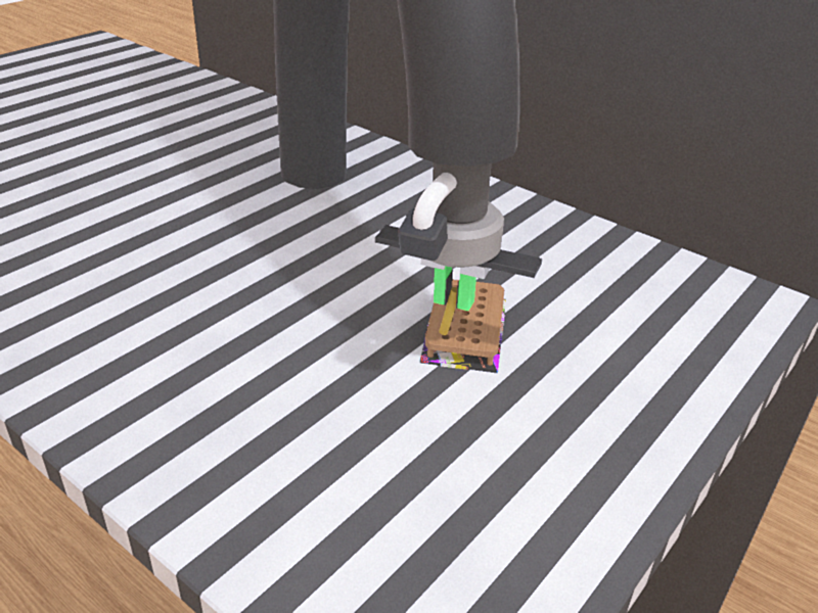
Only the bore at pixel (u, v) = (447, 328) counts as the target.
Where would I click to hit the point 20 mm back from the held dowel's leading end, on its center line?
(448, 314)

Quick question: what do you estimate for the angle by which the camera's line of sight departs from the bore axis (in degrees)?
53

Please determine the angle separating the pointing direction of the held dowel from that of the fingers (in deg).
11

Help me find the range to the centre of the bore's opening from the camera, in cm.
69.2 cm

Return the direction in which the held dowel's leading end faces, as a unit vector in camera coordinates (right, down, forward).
[-0.19, 0.76, 0.63]

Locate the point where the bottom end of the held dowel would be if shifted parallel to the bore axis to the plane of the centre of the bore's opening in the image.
(443, 335)

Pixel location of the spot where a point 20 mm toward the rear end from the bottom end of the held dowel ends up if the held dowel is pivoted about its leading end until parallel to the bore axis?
(444, 313)

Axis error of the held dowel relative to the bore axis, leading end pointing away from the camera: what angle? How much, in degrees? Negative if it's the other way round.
3

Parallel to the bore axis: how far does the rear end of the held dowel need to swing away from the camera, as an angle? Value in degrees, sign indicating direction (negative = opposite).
3

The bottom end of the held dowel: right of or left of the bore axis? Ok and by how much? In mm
3.3 mm left

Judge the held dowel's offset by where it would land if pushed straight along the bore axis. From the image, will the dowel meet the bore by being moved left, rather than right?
No

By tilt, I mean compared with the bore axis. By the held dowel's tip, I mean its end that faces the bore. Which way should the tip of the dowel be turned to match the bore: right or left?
Right

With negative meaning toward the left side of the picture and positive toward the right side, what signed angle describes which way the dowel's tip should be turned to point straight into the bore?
+9°

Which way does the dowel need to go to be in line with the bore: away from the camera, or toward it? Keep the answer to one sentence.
It needs to go away from the camera.
